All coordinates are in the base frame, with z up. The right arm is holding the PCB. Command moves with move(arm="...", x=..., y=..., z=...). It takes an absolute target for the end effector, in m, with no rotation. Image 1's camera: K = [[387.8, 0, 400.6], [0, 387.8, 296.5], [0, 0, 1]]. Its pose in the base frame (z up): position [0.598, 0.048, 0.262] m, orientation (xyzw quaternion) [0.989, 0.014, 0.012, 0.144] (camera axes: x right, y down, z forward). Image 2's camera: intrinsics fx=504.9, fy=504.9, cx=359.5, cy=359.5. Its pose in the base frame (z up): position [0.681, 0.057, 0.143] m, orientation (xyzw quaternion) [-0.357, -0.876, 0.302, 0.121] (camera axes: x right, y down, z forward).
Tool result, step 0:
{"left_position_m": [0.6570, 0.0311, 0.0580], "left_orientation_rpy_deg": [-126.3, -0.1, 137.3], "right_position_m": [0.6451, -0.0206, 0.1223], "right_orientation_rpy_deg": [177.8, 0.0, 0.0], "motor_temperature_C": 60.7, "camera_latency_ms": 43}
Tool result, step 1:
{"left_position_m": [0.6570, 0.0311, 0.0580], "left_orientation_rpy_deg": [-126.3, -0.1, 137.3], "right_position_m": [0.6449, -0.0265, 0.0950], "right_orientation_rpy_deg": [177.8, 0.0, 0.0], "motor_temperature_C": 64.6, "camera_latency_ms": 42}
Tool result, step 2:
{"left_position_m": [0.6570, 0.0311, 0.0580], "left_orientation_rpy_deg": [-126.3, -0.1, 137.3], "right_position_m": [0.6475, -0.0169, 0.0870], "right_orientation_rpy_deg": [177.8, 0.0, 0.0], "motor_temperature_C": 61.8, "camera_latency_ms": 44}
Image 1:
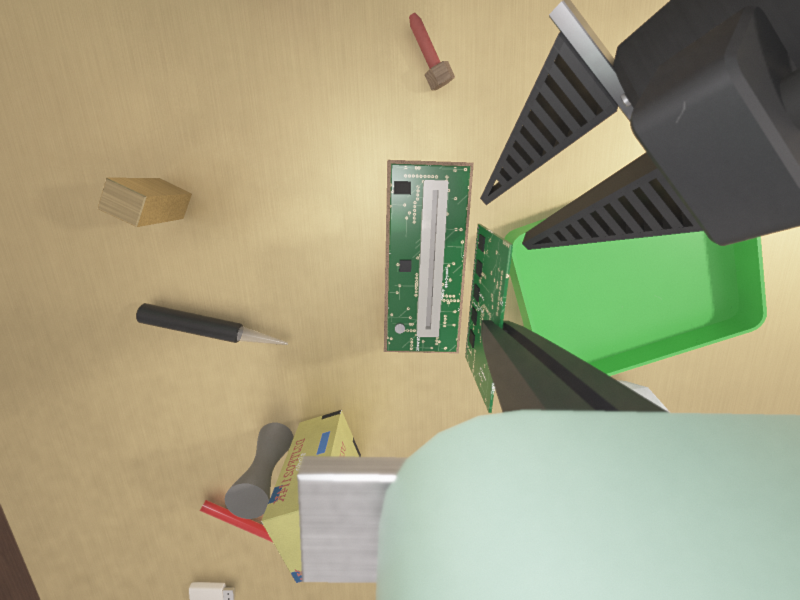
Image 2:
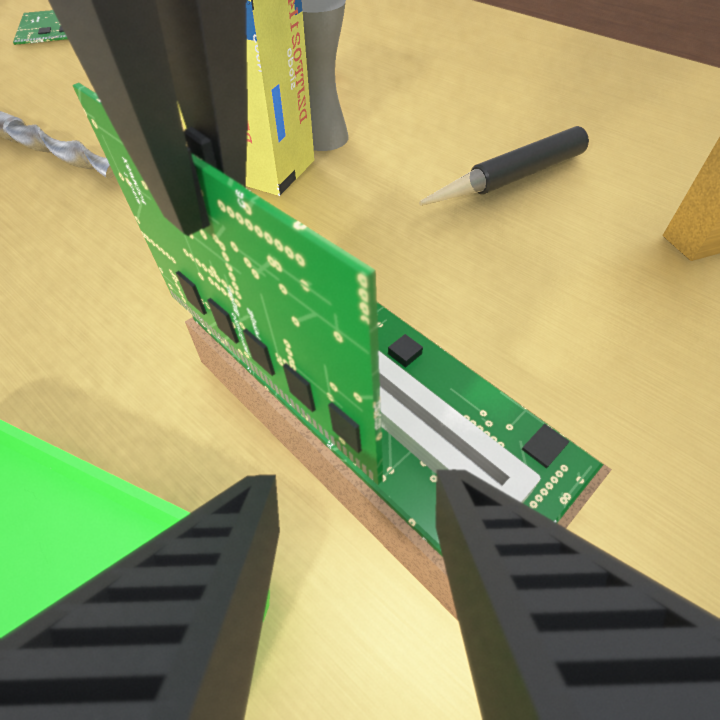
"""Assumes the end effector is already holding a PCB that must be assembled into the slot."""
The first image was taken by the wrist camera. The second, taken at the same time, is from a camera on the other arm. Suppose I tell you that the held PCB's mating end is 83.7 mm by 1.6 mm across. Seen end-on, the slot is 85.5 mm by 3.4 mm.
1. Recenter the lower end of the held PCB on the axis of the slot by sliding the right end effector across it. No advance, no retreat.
move(arm="right", x=0.6232, y=-0.0005, z=0.0870)

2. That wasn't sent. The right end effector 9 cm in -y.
move(arm="right", x=0.6475, y=-0.1069, z=0.0870)
